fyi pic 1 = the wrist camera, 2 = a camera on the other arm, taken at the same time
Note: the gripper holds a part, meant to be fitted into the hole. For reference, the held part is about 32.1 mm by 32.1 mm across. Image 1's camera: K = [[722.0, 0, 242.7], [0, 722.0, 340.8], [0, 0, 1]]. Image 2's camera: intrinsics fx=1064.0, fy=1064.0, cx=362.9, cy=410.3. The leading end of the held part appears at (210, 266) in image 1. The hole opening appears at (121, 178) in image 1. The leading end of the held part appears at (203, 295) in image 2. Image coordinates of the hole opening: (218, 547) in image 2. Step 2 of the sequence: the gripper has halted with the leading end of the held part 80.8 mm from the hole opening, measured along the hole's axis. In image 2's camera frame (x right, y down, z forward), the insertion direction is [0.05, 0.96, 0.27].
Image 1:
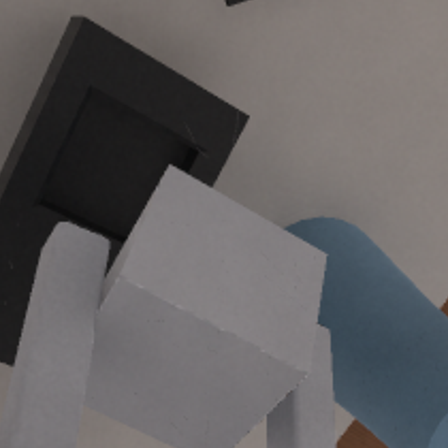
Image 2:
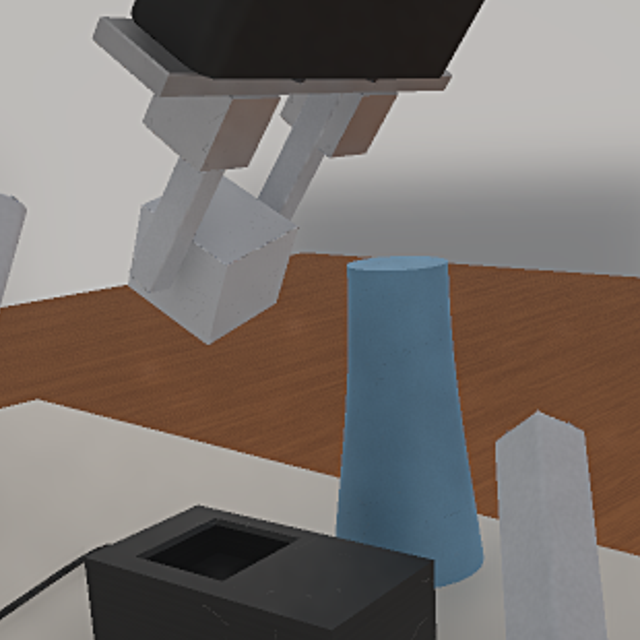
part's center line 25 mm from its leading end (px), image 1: (179, 361)
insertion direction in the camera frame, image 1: [-0.29, -0.39, 0.87]
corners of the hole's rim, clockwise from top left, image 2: (142, 555), (215, 520), (293, 539), (222, 578)
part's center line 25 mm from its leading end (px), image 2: (218, 229)
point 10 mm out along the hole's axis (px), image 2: (215, 518)
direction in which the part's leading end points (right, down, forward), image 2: [-0.28, 0.69, 0.67]
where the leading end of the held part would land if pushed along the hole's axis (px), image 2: (225, 541)
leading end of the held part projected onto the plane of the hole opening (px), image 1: (138, 181)
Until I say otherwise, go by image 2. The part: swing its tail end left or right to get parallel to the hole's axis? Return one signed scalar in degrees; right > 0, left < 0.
-14
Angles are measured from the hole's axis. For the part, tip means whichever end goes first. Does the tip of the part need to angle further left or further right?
Further right
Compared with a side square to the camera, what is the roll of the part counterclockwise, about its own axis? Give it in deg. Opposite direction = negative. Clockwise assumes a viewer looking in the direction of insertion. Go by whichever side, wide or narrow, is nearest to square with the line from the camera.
-34
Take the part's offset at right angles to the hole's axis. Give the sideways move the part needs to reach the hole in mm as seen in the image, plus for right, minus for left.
-2.2 mm
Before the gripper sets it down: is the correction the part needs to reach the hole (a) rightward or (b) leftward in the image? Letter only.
b
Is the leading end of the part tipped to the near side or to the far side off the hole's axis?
far side
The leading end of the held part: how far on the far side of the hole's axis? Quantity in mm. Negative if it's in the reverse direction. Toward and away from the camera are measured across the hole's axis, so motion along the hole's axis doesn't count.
4.5
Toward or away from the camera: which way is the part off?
Away from the camera
